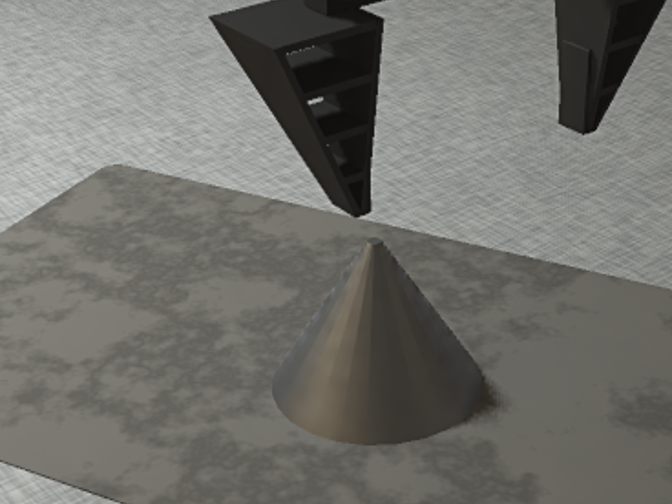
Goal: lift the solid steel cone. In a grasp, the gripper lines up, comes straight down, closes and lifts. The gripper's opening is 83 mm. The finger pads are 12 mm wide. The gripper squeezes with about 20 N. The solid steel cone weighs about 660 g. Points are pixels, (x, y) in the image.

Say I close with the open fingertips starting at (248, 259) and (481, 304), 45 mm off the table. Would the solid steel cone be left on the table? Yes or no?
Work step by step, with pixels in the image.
Way in: clear.
The fingers overlap it by 11 mm from their tips.
They meet a corner or a slope.
That's too steep for friction to hold.
Answer: Yes
